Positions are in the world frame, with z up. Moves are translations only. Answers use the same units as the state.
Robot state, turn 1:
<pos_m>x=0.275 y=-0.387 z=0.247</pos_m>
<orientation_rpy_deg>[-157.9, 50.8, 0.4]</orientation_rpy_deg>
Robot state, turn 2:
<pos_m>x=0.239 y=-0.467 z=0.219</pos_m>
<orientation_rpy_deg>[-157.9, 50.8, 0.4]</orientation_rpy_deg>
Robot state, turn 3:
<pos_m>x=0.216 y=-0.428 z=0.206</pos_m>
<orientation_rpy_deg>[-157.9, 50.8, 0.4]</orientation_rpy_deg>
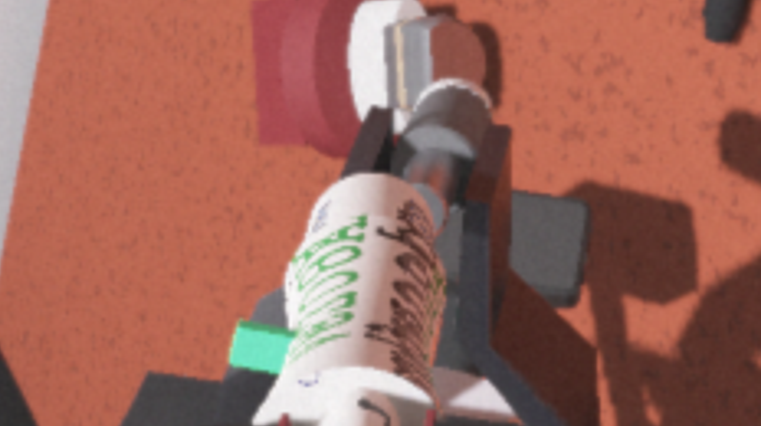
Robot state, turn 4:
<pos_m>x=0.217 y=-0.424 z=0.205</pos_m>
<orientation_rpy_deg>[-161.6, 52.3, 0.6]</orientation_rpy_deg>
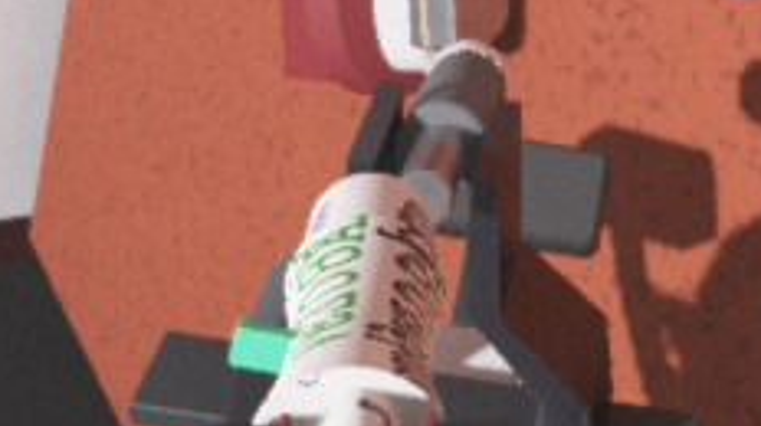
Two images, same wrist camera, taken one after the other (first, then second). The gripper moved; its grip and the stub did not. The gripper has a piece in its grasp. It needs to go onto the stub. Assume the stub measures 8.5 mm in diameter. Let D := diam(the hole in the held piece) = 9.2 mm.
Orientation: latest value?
[-161.6, 52.3, 0.6]
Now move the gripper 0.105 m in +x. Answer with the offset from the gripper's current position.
x=0.105 y=0.000 z=0.000
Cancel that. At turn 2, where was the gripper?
x=0.239 y=-0.467 z=0.219
